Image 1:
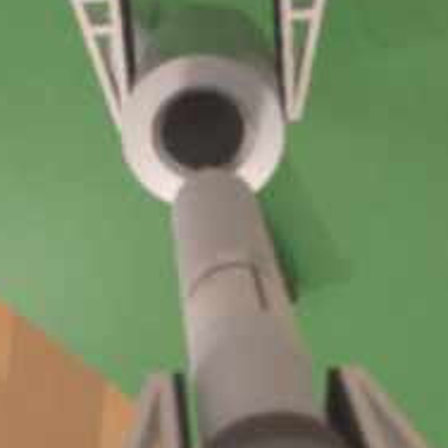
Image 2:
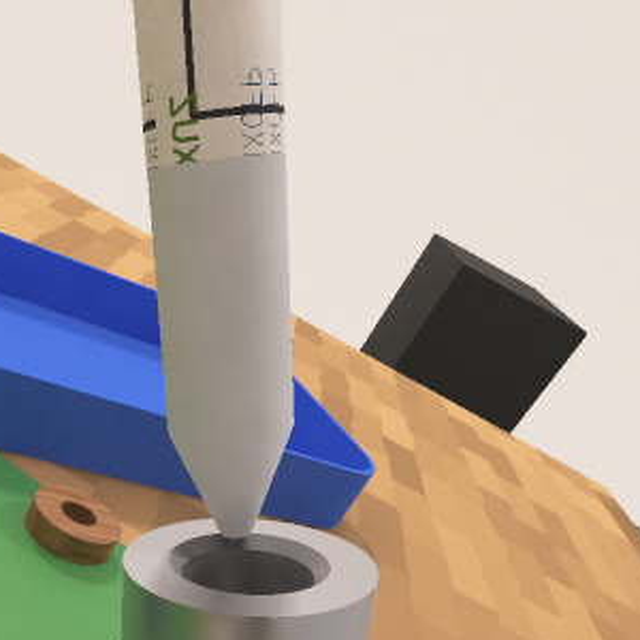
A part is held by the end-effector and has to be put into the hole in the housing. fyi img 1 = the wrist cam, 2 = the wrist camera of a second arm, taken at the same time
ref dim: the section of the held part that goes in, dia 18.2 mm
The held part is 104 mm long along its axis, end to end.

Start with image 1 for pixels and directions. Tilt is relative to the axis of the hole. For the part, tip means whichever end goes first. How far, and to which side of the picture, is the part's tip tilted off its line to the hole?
7° to the left
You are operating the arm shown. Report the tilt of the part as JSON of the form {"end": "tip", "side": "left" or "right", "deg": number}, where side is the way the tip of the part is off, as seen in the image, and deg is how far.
{"end": "tip", "side": "left", "deg": 7}
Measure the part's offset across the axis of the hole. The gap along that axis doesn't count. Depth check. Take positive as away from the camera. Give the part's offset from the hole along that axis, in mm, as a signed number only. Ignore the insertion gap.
+9.9
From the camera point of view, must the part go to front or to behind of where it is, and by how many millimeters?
To front, 9.9 mm
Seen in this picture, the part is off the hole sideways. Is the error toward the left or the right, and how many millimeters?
Toward the right, 1.8 mm
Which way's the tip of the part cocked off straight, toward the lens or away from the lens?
Toward
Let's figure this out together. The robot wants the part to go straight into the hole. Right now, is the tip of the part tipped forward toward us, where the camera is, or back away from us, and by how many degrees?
Forward toward us, 2 degrees.
